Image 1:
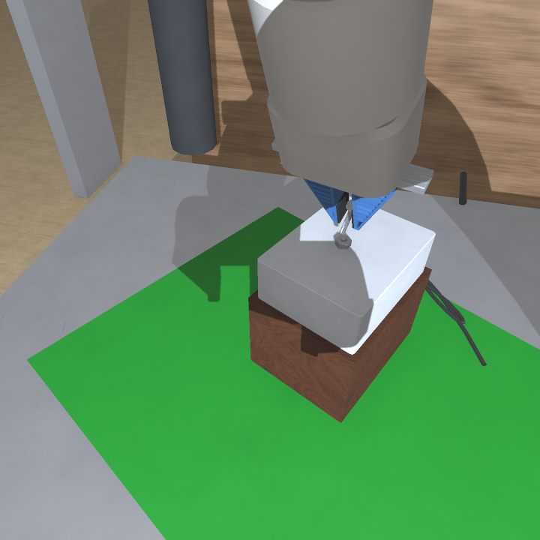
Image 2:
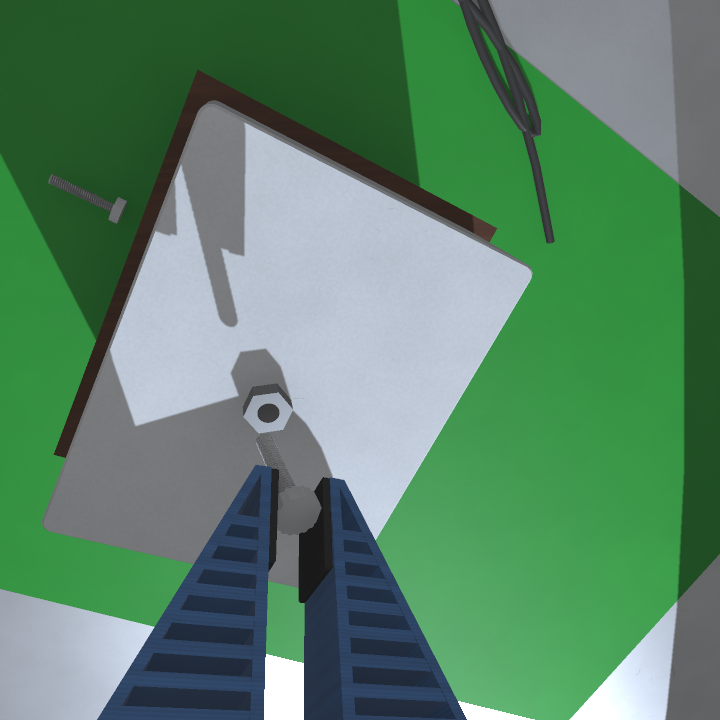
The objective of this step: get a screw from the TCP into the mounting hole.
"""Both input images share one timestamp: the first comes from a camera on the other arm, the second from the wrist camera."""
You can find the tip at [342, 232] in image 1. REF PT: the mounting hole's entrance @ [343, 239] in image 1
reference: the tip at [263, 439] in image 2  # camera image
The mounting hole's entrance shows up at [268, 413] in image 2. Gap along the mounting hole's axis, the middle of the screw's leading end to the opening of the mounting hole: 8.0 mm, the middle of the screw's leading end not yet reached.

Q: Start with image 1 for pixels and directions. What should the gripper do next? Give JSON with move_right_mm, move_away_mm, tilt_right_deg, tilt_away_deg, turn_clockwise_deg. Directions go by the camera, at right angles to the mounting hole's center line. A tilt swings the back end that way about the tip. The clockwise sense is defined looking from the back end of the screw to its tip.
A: {"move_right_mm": 1.7, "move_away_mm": 2.3, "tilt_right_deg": -11, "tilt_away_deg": 4, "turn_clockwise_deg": 0}
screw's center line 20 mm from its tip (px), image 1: [351, 211]
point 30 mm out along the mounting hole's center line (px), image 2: [278, 487]
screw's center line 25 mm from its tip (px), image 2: [295, 510]
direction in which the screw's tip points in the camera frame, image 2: [-0.38, -0.45, 0.81]
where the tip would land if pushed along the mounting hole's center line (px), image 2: [262, 422]
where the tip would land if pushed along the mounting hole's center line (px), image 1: [341, 241]
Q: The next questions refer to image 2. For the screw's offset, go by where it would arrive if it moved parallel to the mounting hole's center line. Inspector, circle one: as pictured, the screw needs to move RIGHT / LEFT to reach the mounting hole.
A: Right
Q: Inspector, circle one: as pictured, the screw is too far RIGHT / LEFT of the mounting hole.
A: Left
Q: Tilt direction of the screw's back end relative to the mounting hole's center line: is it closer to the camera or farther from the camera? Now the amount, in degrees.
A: farther, 5 degrees
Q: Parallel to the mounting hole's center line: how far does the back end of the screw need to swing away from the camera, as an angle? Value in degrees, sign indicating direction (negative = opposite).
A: -5
